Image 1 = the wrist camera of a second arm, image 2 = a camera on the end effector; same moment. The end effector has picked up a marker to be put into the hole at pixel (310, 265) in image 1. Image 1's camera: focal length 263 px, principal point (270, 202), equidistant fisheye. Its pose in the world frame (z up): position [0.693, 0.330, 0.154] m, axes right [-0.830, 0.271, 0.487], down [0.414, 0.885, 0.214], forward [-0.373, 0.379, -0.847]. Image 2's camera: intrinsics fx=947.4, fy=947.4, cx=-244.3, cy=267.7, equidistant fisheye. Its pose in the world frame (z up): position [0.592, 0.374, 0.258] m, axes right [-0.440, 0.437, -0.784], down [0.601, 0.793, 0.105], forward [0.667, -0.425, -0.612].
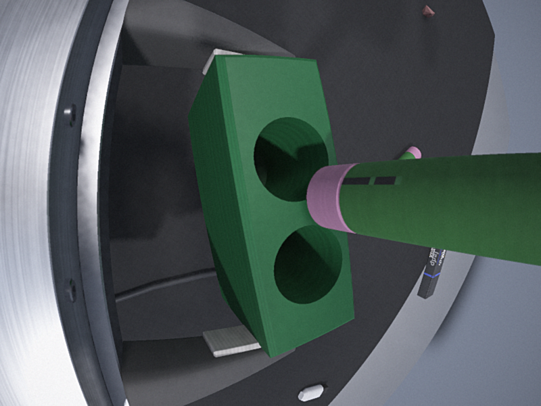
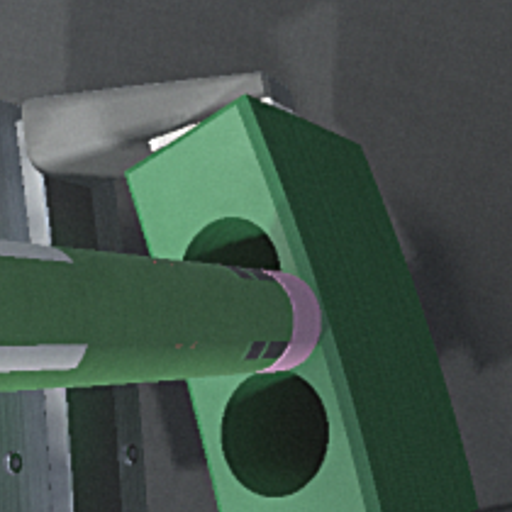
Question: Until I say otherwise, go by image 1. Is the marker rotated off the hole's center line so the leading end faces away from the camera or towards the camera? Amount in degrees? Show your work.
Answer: Leading end at (329, 196)
30 mm back along its center line: (431, 202)
If it were straight, that would be at (426, 195)
The difference has a component of 5.6 px away from the camera
At about 2.83 px/mm, that's 5.6 / 2.83 = 2.0 mm
Its rear end leans asin(2.0 / 30) = 4° that way, so its leading end points towards the camera
Answer: Towards, 4 degrees
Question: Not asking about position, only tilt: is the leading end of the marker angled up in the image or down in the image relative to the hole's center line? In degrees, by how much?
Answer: Up, 1 degree
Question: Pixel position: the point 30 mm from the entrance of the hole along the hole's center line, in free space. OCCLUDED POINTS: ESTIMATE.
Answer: (399, 298)
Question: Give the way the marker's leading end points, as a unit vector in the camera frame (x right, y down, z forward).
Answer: [-0.47, -0.05, 0.88]
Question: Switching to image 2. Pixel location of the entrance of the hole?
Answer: (273, 433)
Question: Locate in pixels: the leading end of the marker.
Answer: (279, 321)
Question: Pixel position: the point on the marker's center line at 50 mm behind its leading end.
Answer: (121, 318)
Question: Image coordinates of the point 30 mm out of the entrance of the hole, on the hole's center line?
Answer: (178, 444)
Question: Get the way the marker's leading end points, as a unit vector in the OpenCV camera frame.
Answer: [0.83, 0.05, 0.56]
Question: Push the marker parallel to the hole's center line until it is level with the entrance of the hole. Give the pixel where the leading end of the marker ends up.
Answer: (283, 321)
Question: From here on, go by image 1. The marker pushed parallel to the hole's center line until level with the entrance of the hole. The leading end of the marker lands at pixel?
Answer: (326, 196)
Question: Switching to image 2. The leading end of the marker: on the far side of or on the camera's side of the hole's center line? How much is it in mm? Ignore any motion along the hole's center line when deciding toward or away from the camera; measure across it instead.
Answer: Camera's side, 2.3 mm
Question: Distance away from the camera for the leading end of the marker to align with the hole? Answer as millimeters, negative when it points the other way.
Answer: 2.3
